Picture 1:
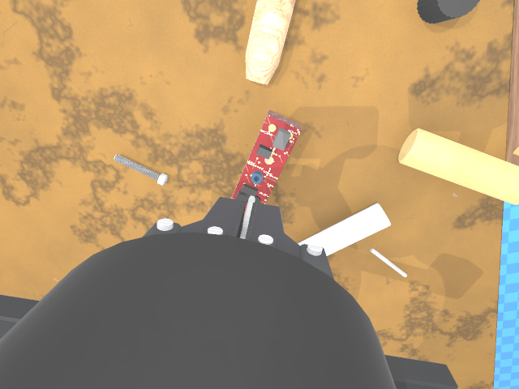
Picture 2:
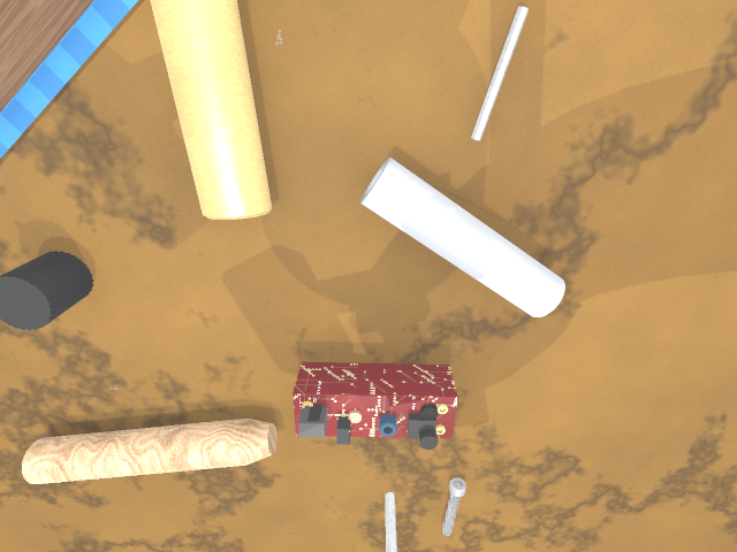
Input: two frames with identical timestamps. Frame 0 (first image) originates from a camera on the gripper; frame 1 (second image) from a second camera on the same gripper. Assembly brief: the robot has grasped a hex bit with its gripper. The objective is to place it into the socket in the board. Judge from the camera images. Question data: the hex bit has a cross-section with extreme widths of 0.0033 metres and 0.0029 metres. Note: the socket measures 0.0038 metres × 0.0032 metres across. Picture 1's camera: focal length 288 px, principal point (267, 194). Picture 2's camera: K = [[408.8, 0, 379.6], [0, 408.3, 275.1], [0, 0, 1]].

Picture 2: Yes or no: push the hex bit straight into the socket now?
No. Roll the hex bit 15 degrees clockwise, as seen from its back end. Then slide it straight in.
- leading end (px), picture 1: (252, 198)
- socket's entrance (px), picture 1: (256, 179)
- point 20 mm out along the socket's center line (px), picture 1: (253, 192)
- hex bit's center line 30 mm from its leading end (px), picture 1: (245, 229)
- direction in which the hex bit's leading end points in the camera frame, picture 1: [0.04, -0.42, 0.91]
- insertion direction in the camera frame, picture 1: [0.05, -0.41, 0.91]
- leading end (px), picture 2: (389, 494)
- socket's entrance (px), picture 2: (388, 430)
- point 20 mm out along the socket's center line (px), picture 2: (389, 476)
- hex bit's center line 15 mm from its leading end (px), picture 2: (391, 543)
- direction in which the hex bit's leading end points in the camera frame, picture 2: [0.00, -0.41, 0.91]
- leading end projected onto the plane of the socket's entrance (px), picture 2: (388, 430)
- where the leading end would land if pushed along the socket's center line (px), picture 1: (256, 179)
